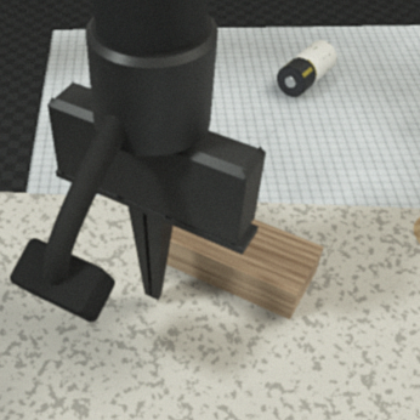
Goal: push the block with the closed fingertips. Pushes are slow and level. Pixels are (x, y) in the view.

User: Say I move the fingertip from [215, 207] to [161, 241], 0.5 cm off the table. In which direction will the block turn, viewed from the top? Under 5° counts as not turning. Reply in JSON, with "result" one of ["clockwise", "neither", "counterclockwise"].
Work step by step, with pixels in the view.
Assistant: In the view, it goes mostly left.
The center of mass is at [239, 254]. Projected to the push's height, it's at [238, 262].
The push's line passes above the center of mass.
Pushing left, above the center of mass, turns it counterclockwise.
Answer: {"result": "counterclockwise"}
